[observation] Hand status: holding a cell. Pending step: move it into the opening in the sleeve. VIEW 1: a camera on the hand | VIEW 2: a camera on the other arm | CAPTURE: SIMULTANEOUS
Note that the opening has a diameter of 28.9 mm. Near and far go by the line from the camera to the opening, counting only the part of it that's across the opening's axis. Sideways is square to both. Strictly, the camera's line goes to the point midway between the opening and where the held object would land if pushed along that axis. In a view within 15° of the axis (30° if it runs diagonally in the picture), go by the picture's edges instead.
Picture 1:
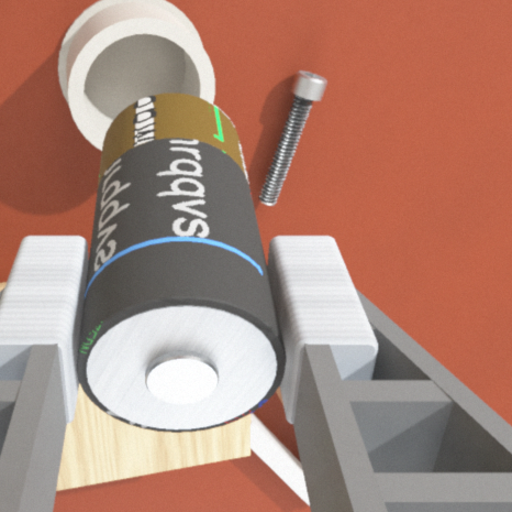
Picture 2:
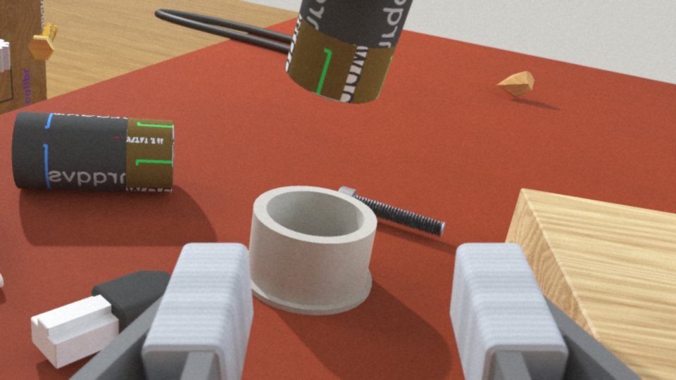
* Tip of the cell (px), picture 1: [171, 153]
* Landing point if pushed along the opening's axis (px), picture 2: [312, 211]
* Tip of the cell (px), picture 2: [332, 79]

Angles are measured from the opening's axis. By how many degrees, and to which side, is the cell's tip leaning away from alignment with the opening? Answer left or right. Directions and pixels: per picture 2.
8 degrees, left

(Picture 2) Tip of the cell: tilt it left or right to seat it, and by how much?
Right by 8°
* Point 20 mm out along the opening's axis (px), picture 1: [155, 121]
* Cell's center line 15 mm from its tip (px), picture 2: [348, 27]
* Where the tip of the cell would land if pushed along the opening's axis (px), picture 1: [143, 89]
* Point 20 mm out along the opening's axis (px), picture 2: [325, 148]
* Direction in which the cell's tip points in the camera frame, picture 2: [-0.28, 0.80, 0.54]
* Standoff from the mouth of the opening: 39.5 mm
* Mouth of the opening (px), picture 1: [143, 92]
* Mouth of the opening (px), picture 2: [315, 212]
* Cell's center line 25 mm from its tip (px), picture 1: [175, 240]

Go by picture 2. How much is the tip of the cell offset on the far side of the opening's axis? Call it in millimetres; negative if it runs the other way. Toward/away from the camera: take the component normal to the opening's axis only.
0.1

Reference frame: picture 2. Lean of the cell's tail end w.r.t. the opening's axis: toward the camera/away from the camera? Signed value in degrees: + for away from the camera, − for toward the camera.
-9
